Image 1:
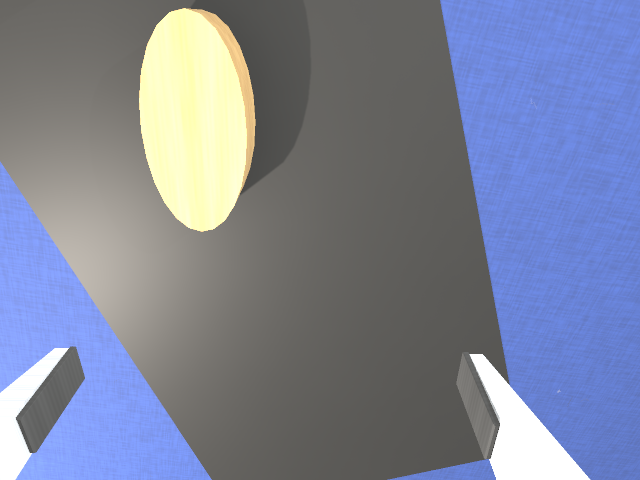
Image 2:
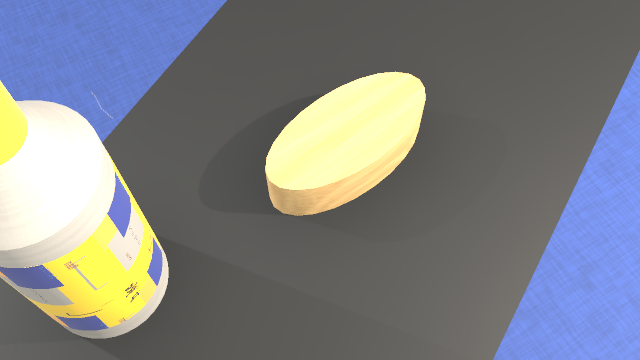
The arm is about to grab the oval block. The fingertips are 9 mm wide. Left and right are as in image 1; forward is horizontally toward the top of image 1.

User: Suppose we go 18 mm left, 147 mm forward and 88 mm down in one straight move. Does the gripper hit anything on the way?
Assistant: Yes
